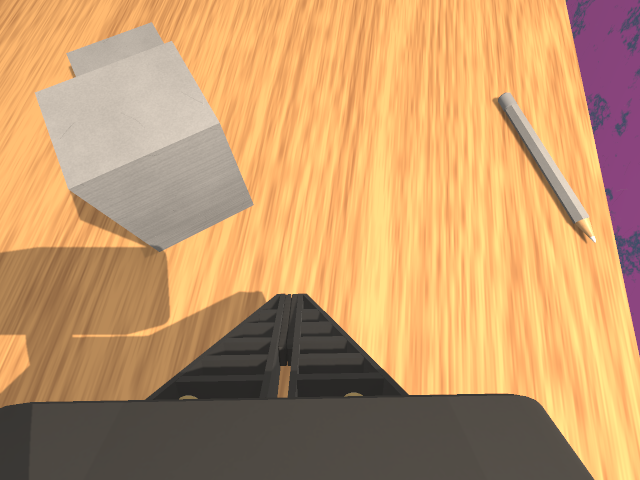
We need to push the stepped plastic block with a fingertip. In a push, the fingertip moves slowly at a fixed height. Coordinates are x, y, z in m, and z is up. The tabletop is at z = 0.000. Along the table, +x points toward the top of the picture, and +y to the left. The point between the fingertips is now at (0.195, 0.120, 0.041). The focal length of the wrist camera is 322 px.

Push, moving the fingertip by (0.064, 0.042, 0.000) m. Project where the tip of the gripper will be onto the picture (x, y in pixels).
(203, 161)

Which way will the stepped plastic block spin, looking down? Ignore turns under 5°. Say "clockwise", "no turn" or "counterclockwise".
no turn

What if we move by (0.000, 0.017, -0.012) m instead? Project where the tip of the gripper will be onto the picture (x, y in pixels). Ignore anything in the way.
(253, 306)
